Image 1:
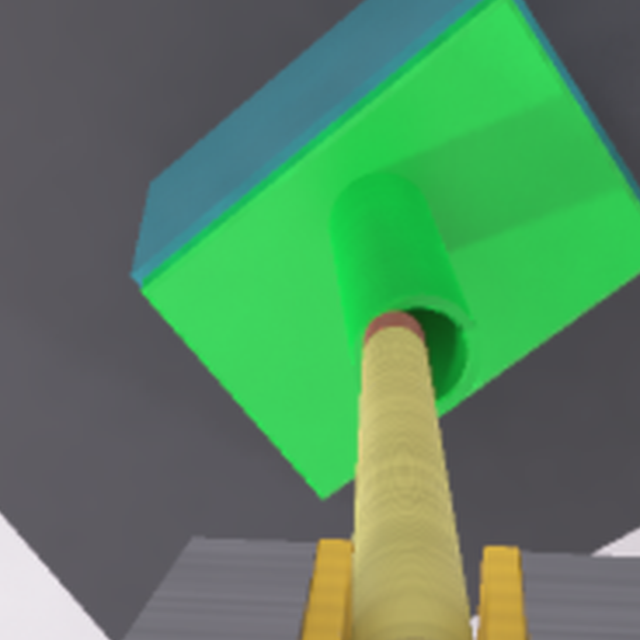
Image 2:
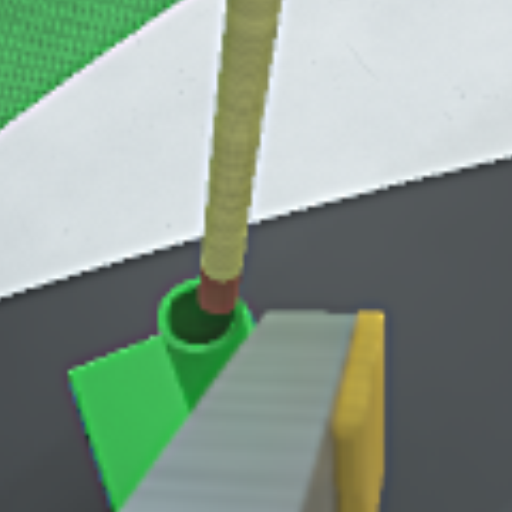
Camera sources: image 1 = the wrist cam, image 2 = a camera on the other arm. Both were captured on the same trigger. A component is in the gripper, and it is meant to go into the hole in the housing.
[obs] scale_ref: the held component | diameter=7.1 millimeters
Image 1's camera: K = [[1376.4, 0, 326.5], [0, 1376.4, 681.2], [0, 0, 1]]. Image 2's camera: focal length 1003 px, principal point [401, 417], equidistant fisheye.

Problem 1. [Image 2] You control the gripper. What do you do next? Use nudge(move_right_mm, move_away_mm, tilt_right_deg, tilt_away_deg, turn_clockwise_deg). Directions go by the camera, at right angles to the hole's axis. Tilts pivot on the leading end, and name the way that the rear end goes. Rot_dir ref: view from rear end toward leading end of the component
nudge(-3.7, -1.2, -11, 1, 0)
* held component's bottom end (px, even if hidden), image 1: [393, 340]
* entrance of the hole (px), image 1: [417, 358]
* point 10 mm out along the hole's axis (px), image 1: [426, 391]
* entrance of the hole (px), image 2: [199, 314]
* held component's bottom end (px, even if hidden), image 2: [217, 301]
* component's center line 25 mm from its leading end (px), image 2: [227, 212]
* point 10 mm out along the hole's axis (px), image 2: [191, 283]
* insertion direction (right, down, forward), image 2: [-0.02, 0.44, 0.90]
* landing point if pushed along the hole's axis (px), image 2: [218, 303]
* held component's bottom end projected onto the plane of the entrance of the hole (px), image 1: [393, 338]
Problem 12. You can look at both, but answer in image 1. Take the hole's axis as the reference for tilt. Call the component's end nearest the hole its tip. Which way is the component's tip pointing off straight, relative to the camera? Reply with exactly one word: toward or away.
away
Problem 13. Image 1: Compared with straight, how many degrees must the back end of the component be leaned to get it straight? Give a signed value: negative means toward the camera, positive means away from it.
+11.1°
